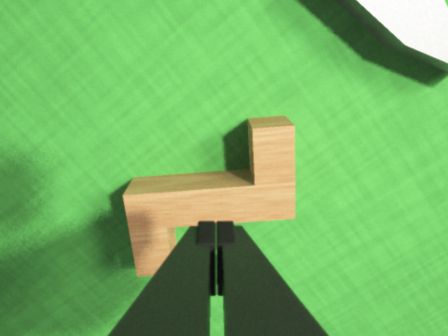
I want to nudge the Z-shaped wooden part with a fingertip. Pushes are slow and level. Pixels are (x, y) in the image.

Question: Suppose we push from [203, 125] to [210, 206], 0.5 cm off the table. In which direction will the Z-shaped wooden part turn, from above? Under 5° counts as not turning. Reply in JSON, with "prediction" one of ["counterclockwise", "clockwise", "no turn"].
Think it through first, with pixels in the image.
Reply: In the image, it goes mostly down.
The center of mass is at [209, 196]. Projected to the push's height, it's at [210, 190].
The push's line passes through the center of mass.
Pushing down, through the center of mass, slides it with almost no turn.
Answer: {"prediction": "no turn"}
